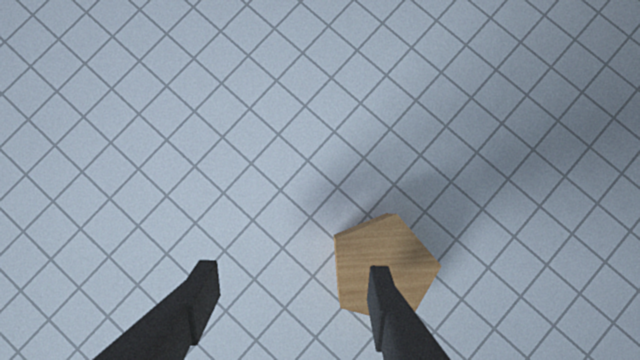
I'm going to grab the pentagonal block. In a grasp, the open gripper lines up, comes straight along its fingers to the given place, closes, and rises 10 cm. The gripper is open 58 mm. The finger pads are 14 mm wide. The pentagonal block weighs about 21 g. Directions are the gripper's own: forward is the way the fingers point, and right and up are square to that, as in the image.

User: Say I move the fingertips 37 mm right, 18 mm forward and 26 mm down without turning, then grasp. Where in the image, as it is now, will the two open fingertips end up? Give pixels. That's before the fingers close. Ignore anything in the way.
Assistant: [314, 302] and [437, 306]

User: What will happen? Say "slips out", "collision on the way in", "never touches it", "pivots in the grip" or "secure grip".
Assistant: secure grip
